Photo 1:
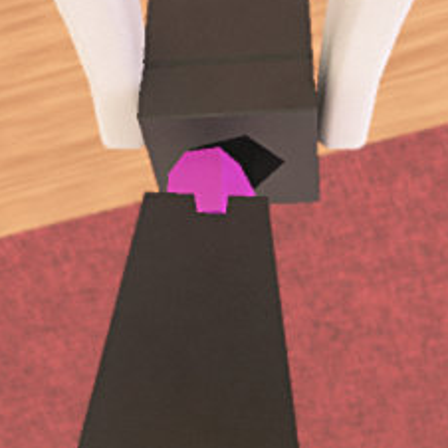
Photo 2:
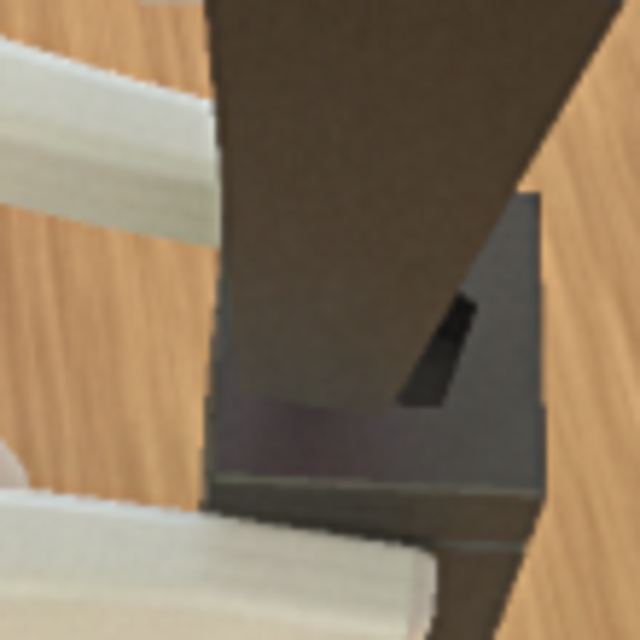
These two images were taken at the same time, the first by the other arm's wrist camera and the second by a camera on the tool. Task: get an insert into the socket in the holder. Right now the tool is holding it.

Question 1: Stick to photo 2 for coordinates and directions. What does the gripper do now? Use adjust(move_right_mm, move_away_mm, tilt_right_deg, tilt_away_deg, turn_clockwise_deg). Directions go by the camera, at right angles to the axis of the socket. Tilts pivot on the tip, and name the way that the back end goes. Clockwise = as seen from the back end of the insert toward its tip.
adjust(4.4, 3.9, -1, 2, -7)
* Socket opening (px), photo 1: (234,164)
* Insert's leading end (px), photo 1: (209,163)
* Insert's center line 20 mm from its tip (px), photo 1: (201,290)
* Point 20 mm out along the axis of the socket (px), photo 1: (233,284)
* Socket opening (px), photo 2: (382,328)
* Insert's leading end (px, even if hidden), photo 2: (319,345)
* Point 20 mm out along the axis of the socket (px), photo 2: (410,199)
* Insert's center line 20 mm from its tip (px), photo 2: (344,224)
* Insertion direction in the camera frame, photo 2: [-0.11, 0.57, 0.81]
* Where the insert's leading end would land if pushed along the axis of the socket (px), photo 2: (316,363)
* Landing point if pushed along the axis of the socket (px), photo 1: (209,146)
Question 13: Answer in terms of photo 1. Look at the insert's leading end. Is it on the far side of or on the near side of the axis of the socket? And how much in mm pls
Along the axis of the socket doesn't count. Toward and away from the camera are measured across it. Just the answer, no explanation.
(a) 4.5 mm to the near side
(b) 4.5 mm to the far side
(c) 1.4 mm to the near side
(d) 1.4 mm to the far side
a
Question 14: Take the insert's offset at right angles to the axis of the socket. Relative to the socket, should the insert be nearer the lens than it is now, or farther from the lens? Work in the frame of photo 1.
Farther
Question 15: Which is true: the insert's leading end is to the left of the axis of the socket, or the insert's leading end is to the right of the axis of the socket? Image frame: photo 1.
Left
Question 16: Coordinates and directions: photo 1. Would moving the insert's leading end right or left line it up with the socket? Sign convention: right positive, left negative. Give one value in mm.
3.7
